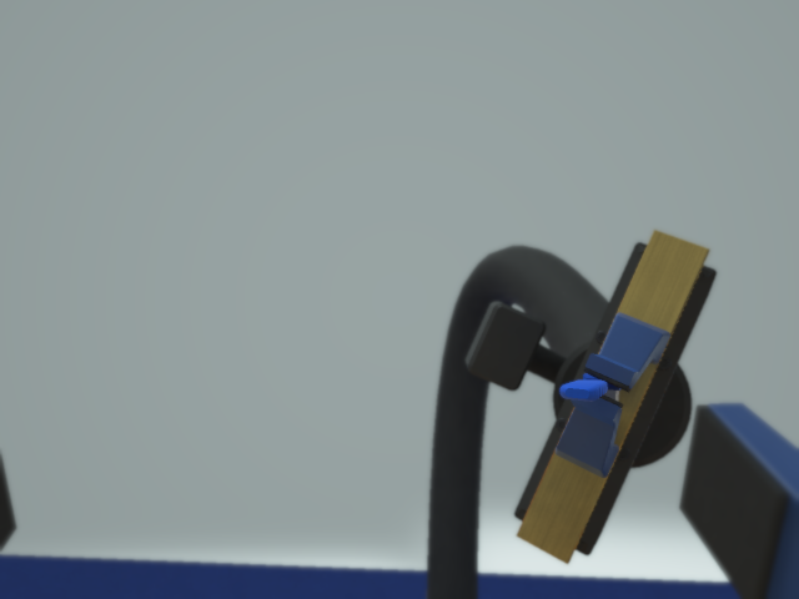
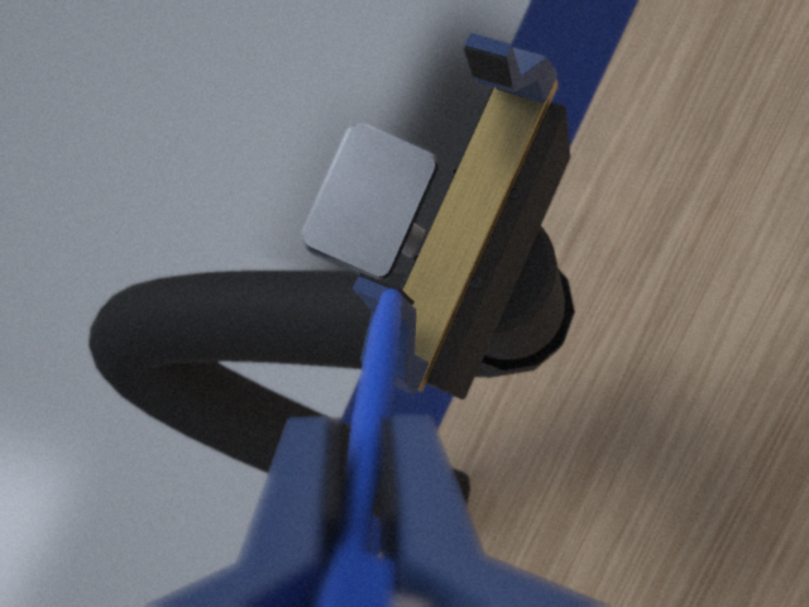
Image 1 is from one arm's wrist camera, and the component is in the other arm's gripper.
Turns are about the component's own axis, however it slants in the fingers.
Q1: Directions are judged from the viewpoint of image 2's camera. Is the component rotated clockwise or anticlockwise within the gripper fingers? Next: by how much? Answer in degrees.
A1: 19° clockwise
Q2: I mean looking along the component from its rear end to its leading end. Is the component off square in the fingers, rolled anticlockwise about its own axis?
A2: no
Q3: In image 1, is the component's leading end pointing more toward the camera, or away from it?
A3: toward
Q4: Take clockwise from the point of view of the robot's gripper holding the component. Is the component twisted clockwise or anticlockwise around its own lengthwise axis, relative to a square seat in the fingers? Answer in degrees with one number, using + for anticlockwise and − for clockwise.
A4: -19
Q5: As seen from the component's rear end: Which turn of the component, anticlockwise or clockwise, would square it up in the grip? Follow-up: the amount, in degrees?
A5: 19° anticlockwise
